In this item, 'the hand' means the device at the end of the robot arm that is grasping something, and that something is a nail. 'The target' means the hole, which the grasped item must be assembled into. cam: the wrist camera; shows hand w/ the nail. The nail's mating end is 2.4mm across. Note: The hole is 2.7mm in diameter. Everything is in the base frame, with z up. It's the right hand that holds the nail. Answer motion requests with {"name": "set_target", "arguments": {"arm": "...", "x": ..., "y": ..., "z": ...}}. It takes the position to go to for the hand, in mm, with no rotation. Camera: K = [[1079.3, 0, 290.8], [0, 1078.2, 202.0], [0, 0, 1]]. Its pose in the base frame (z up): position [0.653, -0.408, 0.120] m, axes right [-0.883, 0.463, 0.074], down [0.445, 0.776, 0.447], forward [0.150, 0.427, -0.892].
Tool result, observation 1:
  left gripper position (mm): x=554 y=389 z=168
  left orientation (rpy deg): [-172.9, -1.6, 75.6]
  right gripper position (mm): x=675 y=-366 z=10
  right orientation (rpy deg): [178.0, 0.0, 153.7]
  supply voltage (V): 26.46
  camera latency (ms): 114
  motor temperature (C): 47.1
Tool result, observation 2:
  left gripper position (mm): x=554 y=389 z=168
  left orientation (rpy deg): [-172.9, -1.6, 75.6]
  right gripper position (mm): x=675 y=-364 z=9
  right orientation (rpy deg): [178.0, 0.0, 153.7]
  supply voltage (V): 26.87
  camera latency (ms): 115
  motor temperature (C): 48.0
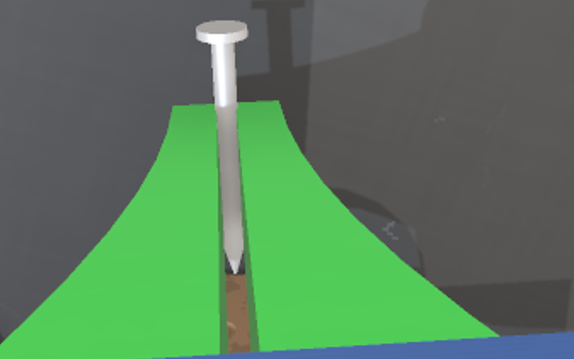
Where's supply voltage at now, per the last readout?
26.87 V

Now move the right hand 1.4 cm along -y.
{"name": "set_target", "arguments": {"arm": "right", "x": 675, "y": -378, "z": 9}}
